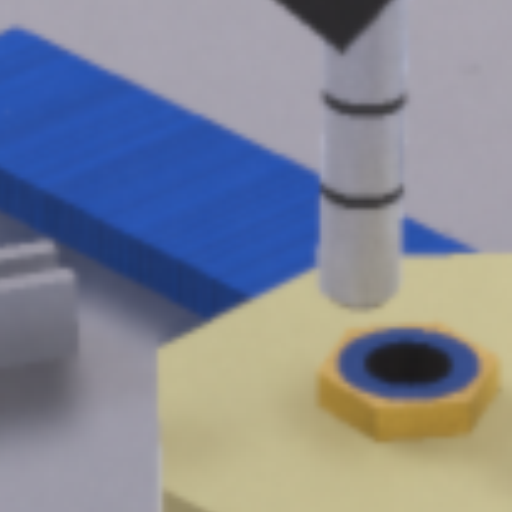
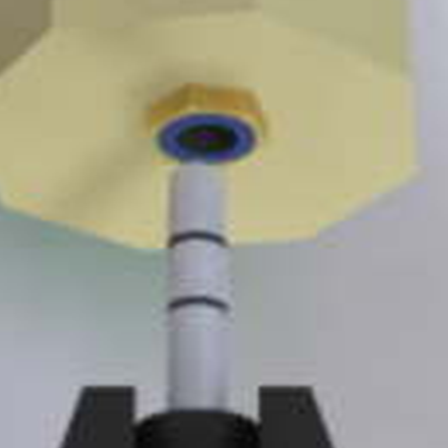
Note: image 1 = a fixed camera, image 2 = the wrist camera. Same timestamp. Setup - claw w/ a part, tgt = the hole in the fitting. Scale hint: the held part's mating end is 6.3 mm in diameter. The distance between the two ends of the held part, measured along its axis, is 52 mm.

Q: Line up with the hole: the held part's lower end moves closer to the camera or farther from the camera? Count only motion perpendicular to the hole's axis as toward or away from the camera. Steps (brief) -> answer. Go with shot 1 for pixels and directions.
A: Shot 1: tip at (358, 296), hole at (408, 364)
Shot 2: tip at (197, 170), hole at (207, 139)
Let g be the gap along the axis, d the offset away from shot 1's camera, and s the offset to the right in shot 1
s ≈ -4.0 mm
In shot 1 it looks 5.0 mm out along the axis: 0.87 g + 0.49 d = 5.0
In shot 2 it looks -1.1 mm across the axis (right is positive): 1.0 d + 0.08 s = -1.1
Solving: g = 6.2 mm, d = -0.8 mm
Answer: Farther
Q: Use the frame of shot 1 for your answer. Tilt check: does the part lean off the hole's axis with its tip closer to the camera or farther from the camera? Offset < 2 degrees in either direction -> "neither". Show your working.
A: If it were straight, the part would be seen about 62° from end-on
It's seen about 61° from end-on
Its back end leans 62 - 61 = 1° closer to the camera, so its tip points farther from the camera
Answer: neither
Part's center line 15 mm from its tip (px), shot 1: (363, 116)
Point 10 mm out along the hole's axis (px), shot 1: (411, 248)
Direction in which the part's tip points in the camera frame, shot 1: [-0.03, 0.77, 0.64]
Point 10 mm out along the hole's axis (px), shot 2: (207, 218)
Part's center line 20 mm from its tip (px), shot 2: (197, 339)
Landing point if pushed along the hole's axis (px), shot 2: (197, 121)
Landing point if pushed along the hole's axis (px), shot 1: (357, 368)
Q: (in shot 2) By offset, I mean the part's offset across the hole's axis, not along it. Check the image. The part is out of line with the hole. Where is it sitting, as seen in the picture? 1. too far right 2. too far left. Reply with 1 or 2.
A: 2
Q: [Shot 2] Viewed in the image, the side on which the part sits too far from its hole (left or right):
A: Left
